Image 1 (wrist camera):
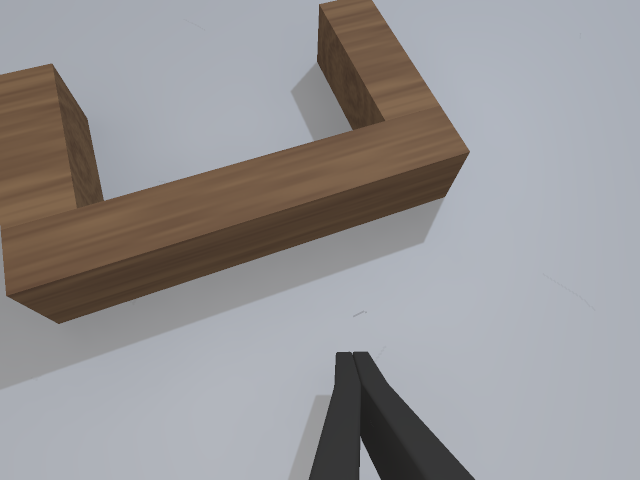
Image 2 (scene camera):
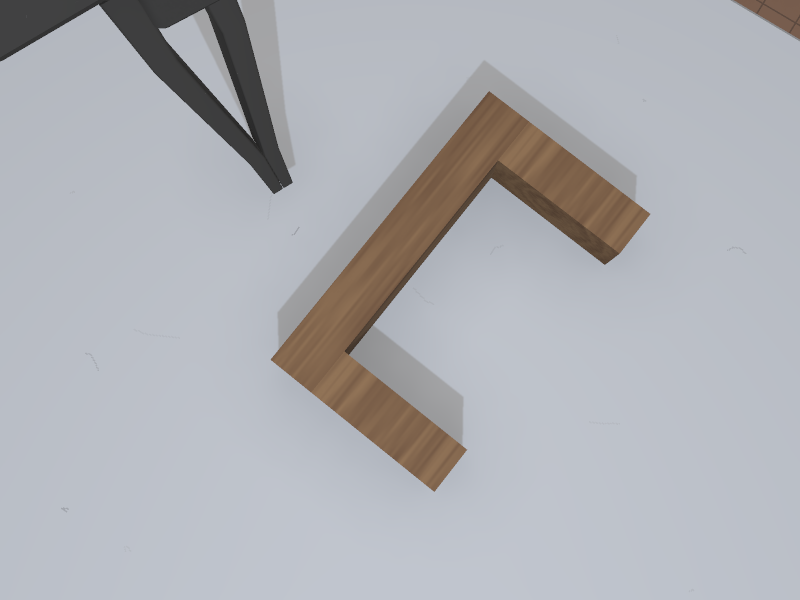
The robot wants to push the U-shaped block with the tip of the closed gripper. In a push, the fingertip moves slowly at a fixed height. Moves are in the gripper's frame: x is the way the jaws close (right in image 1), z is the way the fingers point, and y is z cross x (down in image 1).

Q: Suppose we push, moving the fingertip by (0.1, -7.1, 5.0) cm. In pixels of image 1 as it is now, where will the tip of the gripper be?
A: (340, 138)

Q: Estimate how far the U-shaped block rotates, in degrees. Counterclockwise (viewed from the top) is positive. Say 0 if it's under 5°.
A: 23
